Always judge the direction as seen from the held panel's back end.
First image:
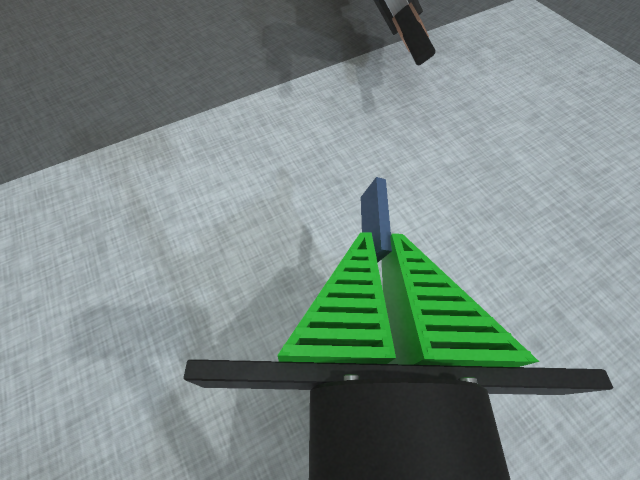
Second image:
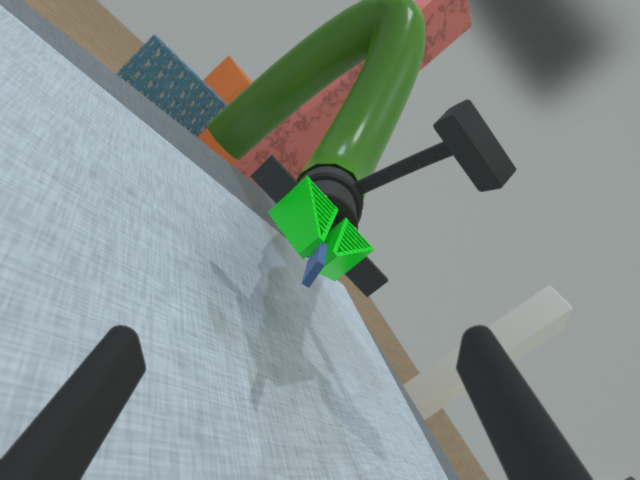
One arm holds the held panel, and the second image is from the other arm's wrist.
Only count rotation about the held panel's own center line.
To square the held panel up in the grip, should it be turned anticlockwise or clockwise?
anticlockwise

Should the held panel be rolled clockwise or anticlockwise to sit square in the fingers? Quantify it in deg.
15 degrees anticlockwise
